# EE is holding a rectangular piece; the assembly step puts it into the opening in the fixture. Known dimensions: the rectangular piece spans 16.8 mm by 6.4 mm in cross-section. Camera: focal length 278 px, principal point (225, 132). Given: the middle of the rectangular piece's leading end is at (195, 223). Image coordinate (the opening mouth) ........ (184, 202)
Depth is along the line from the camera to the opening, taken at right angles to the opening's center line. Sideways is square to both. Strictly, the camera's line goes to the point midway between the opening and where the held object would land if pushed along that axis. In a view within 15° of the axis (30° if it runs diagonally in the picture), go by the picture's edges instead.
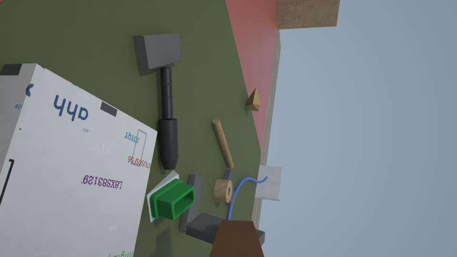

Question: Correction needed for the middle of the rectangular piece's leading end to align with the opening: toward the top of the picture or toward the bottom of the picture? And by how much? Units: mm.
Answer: Up, 9 mm

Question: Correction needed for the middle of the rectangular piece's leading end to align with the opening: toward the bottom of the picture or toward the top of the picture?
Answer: Up

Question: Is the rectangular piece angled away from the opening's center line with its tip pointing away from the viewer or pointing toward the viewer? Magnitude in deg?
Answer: Away, 1°

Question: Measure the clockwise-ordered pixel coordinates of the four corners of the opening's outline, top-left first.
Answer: (173, 204), (193, 189), (194, 200), (175, 216)

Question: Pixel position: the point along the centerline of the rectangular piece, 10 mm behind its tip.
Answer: (209, 228)

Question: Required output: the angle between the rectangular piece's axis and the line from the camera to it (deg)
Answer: 59°

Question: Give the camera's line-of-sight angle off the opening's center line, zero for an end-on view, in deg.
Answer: 57°

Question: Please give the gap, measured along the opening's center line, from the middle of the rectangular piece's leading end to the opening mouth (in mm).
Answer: 9 mm

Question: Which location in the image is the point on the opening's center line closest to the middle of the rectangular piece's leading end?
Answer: (196, 206)

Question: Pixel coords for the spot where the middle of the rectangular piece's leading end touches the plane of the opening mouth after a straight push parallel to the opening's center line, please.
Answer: (182, 219)
